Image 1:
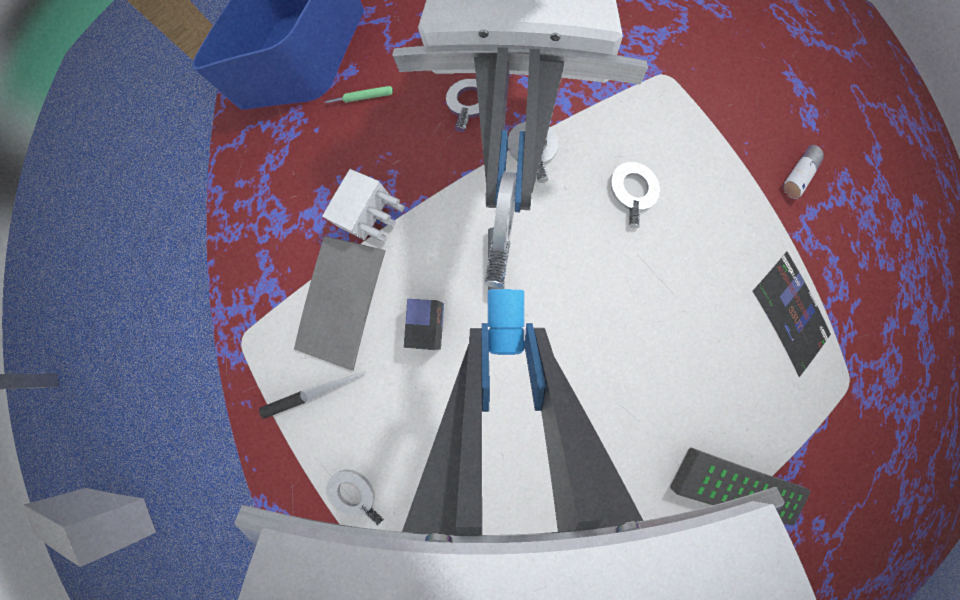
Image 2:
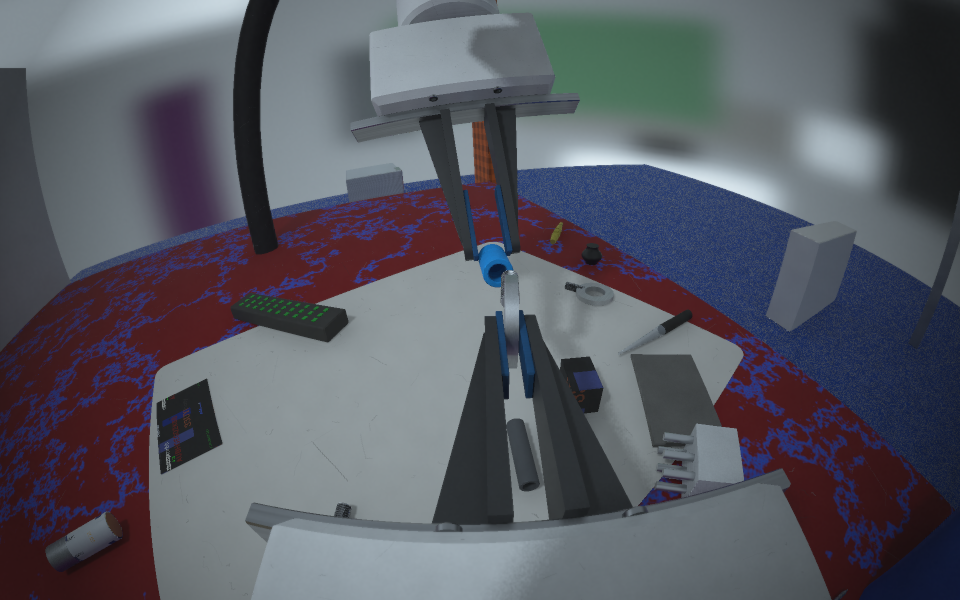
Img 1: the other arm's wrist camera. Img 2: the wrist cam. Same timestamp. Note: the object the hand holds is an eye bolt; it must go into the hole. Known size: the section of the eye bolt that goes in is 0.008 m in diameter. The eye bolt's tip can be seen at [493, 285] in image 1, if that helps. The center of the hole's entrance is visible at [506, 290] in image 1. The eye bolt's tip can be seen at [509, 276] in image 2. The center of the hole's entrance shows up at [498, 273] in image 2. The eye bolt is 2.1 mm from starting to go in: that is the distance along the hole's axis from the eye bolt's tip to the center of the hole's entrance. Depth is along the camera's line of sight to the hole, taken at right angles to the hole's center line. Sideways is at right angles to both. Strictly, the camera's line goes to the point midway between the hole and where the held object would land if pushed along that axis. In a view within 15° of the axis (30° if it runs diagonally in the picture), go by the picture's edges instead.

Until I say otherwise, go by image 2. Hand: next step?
Tilt the eye bolt's tail end 13° right and 8° closer to the camera, pivoting on its leading end. Shift the eye bolt 4 mm left and 3 mm closer to the camera. Then push it straight in.
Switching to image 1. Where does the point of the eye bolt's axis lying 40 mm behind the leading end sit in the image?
[508, 194]
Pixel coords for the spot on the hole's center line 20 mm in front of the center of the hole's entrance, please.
[505, 238]
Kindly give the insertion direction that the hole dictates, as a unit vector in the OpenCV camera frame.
[0.00, 1.00, -0.03]
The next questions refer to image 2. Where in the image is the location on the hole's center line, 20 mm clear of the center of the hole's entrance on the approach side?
[505, 291]
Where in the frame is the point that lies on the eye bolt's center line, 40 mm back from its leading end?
[511, 339]
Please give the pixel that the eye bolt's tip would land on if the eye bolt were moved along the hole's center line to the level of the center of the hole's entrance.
[508, 275]
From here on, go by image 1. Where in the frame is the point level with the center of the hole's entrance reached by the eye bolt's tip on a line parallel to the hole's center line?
[493, 290]
